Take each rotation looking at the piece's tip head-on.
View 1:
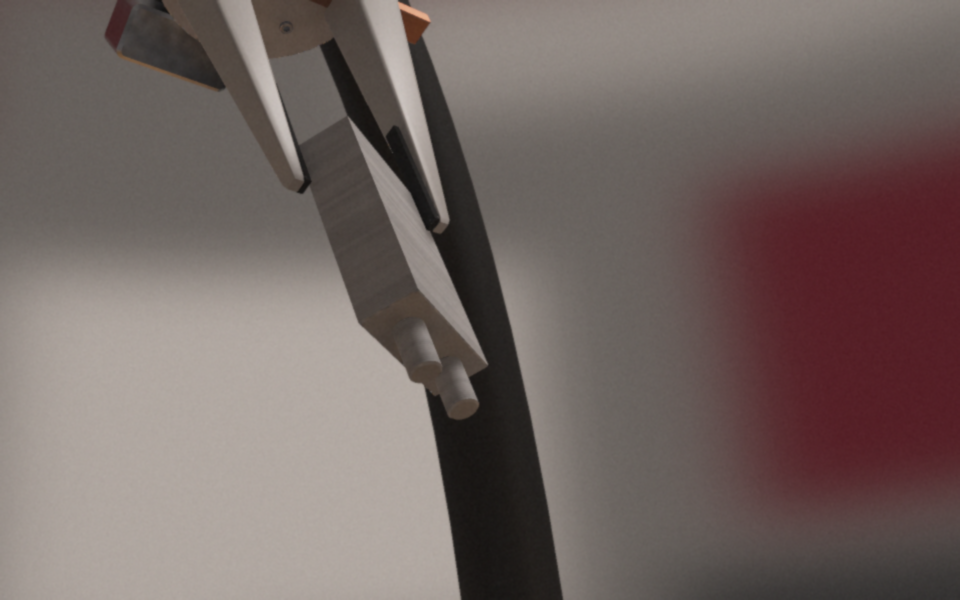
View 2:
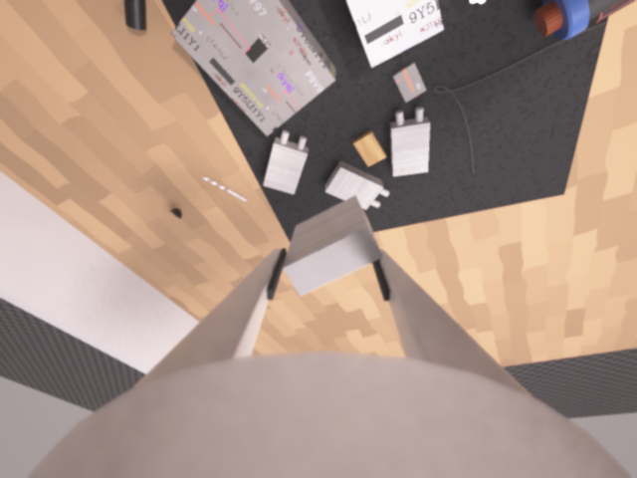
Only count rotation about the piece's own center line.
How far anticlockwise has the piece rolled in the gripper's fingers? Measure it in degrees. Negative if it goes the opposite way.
-28
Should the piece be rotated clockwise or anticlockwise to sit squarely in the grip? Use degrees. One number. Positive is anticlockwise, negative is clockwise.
28
